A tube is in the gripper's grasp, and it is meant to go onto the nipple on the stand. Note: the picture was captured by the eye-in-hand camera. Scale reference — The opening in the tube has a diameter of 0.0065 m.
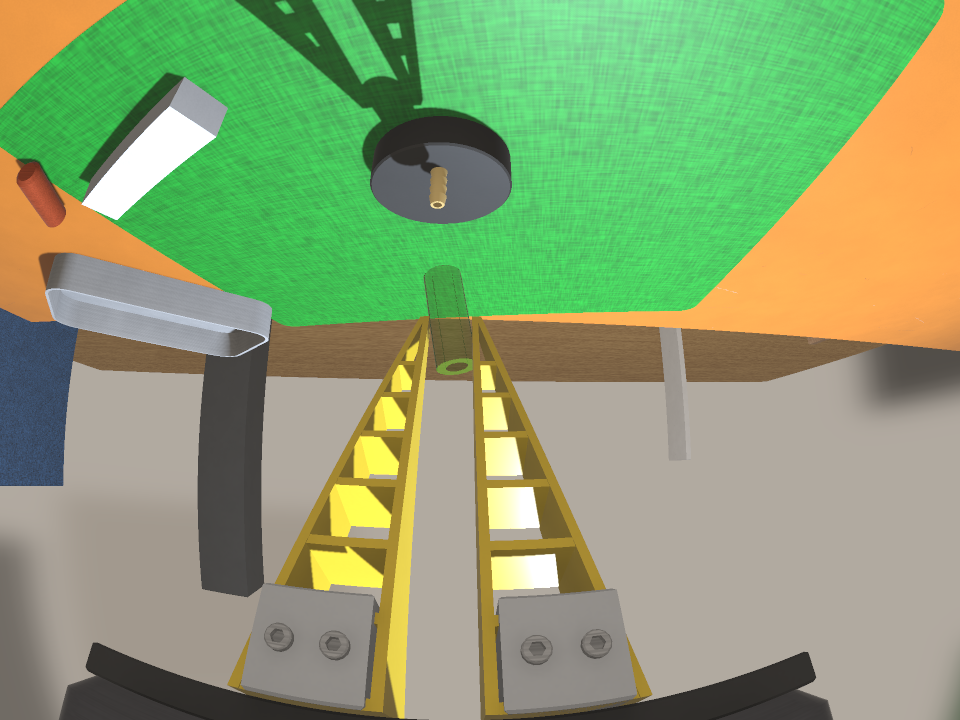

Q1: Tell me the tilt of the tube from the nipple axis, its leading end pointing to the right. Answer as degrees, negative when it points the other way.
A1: -9

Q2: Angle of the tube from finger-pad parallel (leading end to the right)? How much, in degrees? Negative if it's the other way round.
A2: -9

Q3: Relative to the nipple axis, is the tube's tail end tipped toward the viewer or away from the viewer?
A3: Toward

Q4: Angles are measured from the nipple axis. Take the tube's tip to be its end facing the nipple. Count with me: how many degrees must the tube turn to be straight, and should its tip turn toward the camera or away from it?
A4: 10 degrees, toward the camera.

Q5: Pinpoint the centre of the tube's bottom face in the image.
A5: [442, 275]

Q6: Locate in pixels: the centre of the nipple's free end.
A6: [437, 204]

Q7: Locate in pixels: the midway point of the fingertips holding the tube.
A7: [450, 322]

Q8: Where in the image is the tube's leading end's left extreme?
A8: [423, 277]

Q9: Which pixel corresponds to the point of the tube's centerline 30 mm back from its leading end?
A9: [456, 361]

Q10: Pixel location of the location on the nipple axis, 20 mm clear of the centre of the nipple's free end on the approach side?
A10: [435, 256]

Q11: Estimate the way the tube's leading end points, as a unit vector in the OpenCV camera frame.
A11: [-0.17, -0.91, 0.37]

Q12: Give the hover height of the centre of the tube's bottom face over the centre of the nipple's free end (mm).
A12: 26.3 mm

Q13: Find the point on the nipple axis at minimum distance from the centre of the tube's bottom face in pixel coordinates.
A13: [434, 274]

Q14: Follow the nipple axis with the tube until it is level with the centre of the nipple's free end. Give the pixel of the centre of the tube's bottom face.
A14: [444, 205]
